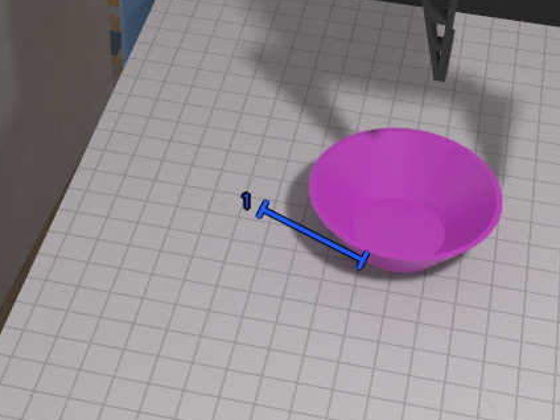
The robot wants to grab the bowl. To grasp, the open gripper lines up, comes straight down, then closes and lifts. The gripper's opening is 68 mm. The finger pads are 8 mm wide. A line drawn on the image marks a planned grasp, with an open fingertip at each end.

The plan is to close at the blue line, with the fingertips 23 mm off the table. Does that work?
No
